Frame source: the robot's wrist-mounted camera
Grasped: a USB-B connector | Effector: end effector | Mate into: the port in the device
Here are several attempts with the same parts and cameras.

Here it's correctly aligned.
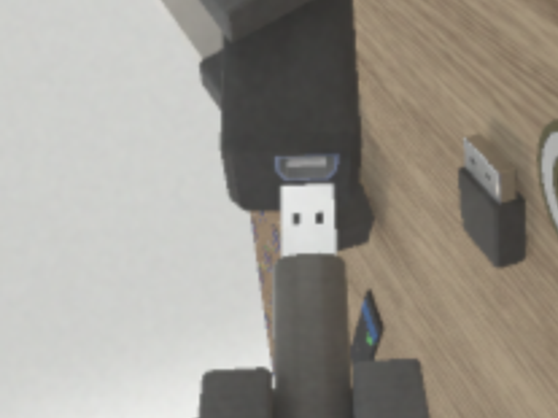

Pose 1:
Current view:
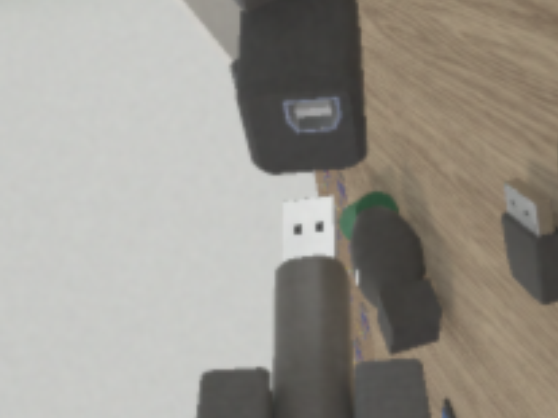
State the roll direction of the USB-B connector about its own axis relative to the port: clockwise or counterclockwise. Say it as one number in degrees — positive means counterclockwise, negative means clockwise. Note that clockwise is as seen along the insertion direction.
4
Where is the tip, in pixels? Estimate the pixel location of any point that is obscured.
(312, 210)
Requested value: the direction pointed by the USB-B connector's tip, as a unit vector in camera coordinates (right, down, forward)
[-0.07, -0.70, 0.71]

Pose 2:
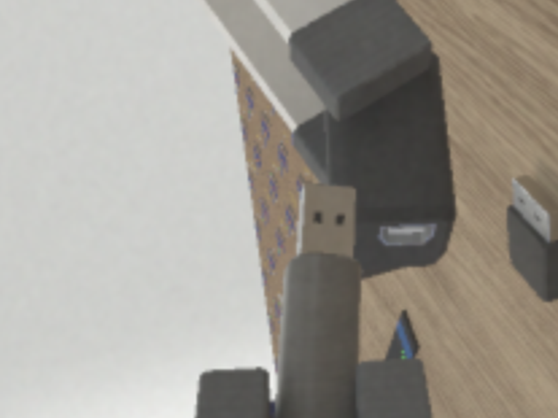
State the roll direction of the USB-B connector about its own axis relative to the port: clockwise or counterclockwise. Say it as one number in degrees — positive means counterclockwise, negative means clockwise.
-11
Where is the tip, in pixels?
(325, 193)
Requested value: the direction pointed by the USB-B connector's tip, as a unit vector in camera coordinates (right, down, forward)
[0.01, -0.82, 0.57]

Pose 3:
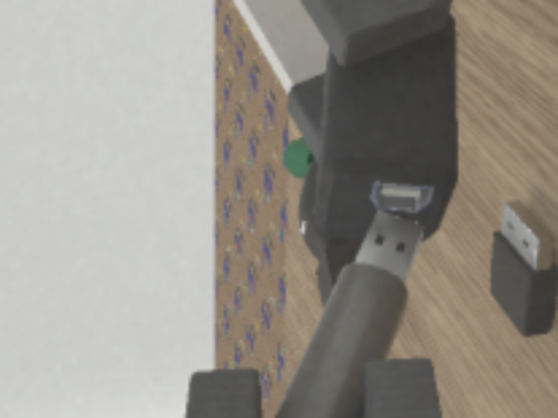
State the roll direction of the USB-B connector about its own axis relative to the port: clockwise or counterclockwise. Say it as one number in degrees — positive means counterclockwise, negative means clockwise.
5
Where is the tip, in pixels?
(399, 230)
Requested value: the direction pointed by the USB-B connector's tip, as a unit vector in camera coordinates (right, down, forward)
[0.32, -0.59, 0.74]
